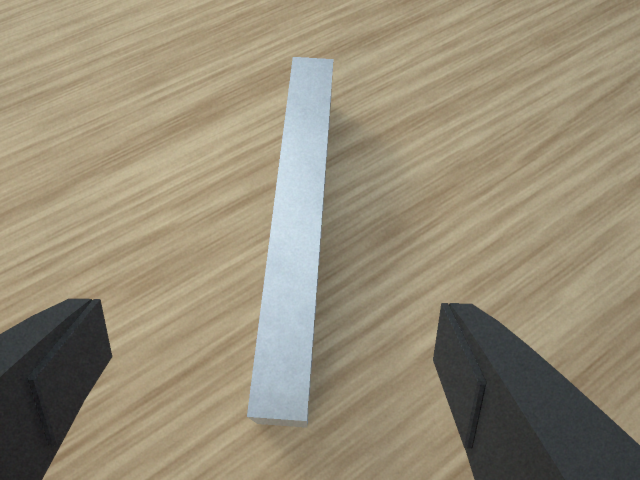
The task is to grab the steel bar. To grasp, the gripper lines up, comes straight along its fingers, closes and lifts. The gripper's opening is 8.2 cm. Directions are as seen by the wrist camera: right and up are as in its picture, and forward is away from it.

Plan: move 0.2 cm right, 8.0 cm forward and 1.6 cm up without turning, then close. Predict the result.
It's held firmly, and lifts cleanly.

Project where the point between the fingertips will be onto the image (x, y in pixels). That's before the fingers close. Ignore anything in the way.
(297, 255)

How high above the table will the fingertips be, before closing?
1.2 cm
